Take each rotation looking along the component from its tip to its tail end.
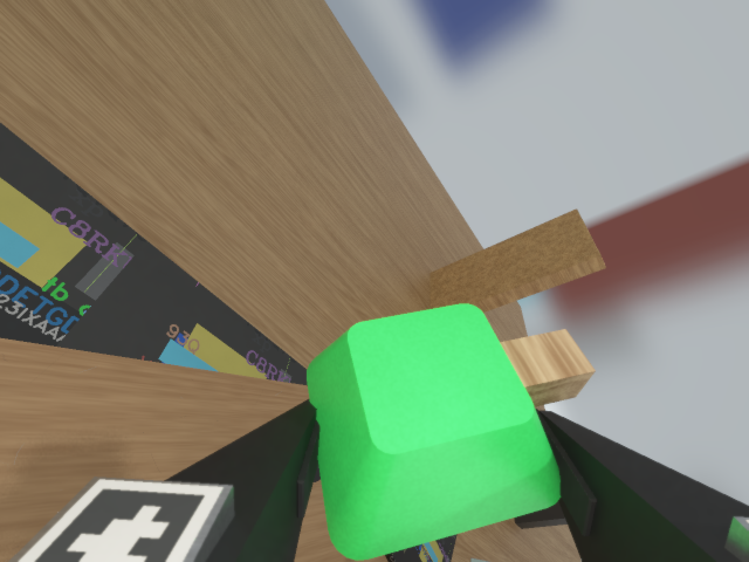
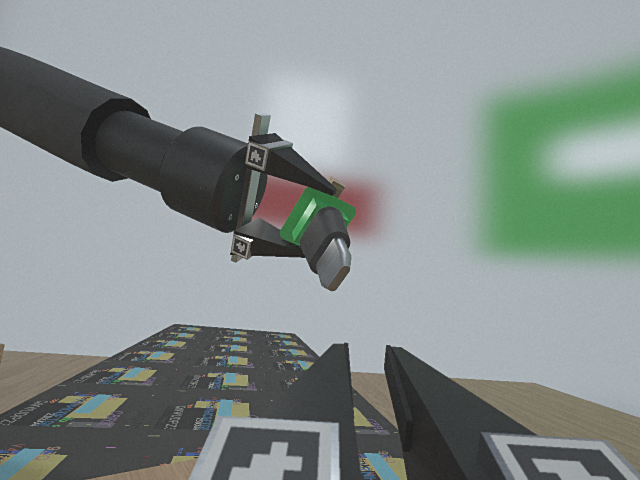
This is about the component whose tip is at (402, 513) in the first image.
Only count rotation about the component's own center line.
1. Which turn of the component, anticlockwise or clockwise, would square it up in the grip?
Anticlockwise

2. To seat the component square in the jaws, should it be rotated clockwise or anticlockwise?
Anticlockwise
